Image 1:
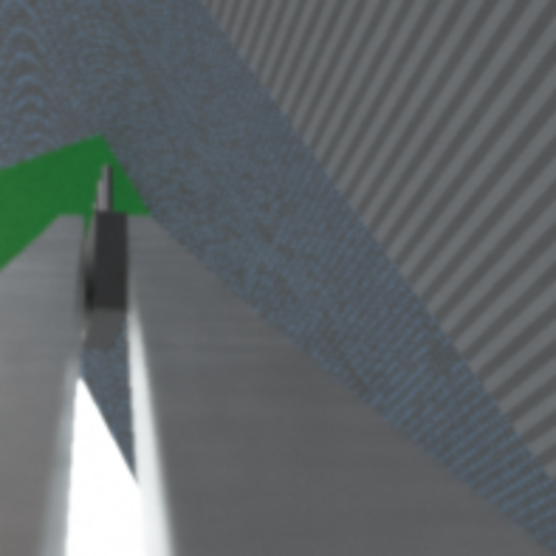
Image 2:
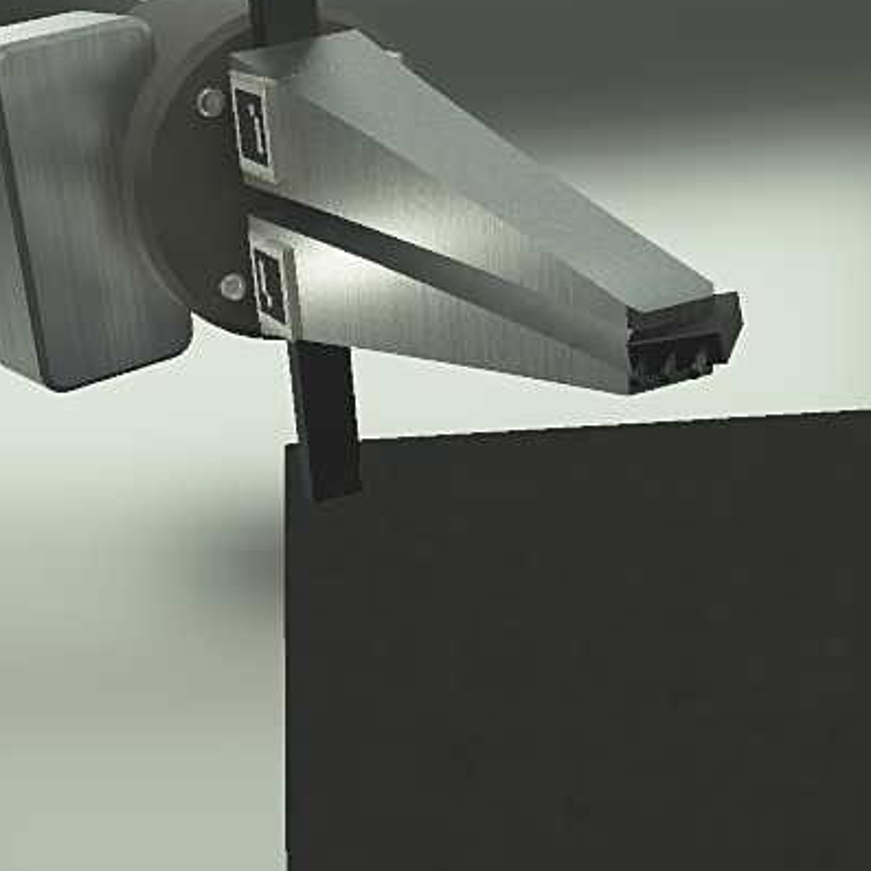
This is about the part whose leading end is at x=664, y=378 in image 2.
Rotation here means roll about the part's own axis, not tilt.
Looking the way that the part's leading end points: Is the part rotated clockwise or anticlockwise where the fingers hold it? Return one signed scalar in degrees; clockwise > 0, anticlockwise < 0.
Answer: 10
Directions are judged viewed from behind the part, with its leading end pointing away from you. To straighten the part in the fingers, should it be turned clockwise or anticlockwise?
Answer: Anticlockwise
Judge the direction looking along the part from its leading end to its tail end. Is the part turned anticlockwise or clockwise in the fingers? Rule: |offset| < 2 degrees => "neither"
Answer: Anticlockwise
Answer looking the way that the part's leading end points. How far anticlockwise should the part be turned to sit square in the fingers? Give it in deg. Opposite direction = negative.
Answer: 10
